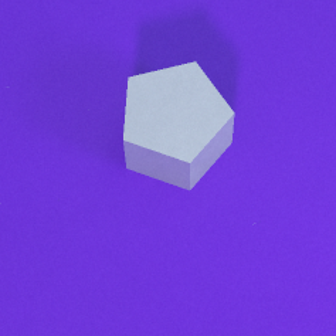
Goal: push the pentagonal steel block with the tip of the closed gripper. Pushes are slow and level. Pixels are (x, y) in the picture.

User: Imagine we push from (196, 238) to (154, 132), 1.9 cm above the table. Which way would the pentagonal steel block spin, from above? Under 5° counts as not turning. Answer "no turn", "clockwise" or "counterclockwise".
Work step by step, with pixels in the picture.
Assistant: In the picture, it goes mostly up.
The center of mass is at (174, 125).
The push's line passes left of the center of mass.
Pushing up, left of the center of mass, turns it clockwise.
Answer: clockwise
